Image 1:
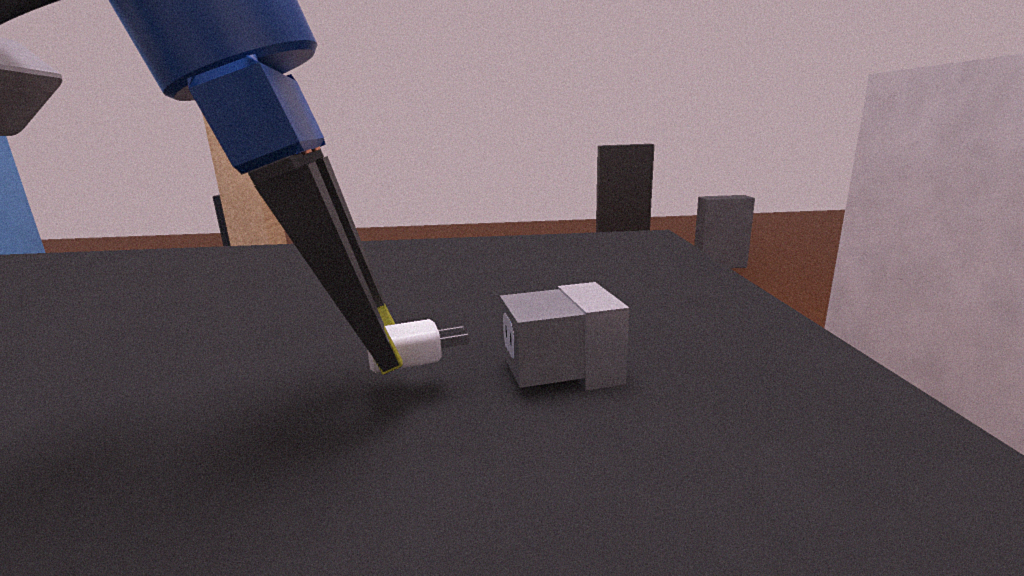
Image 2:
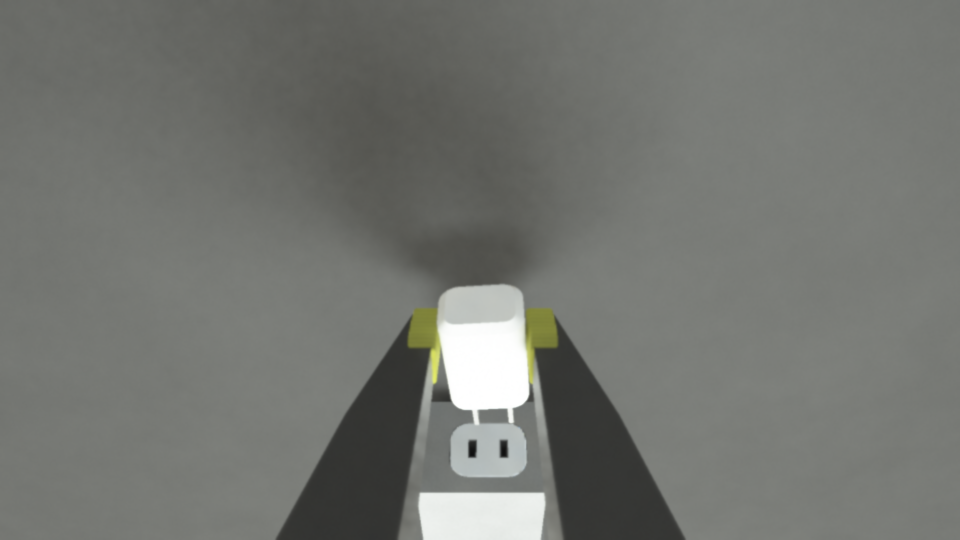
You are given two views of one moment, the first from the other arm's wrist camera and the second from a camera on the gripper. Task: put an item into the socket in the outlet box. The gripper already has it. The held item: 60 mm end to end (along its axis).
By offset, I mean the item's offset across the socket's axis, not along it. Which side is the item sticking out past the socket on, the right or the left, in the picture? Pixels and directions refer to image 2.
right
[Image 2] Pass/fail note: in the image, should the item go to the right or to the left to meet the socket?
To the left
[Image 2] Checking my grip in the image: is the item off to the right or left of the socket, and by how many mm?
Right, 2.2 mm
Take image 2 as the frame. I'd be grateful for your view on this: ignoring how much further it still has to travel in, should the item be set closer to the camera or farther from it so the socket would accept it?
farther
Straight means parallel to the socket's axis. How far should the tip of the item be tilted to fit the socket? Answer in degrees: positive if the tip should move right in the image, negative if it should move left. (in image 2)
-5°
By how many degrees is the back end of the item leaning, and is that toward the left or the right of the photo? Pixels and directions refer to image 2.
5°, toward the left.
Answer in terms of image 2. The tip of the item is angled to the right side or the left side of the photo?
It is angled to the right side.
